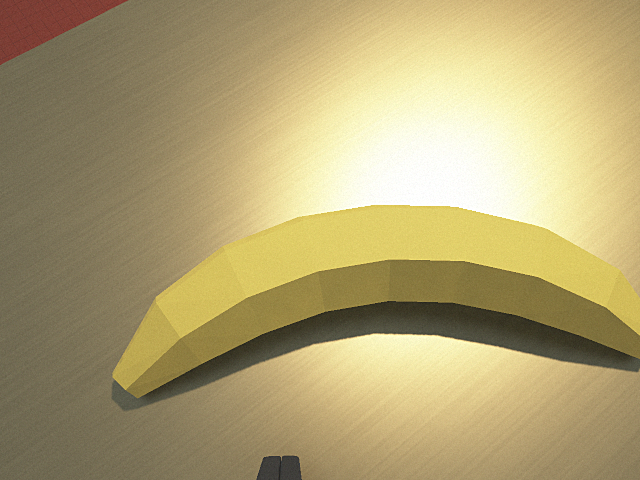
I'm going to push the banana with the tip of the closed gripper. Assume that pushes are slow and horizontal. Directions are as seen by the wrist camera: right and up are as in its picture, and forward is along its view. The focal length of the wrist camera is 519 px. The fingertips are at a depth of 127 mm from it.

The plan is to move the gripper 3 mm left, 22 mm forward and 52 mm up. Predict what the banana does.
It slides, and turns clockwise by about 15° (seen from above).
